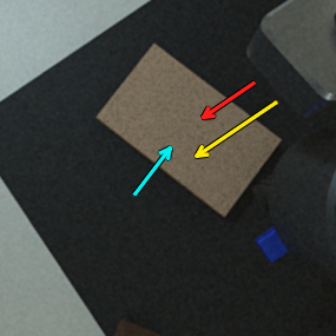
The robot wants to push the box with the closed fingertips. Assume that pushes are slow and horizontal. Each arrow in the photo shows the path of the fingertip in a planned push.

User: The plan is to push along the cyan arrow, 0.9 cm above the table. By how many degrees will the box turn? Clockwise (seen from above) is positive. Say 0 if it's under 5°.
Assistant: 0
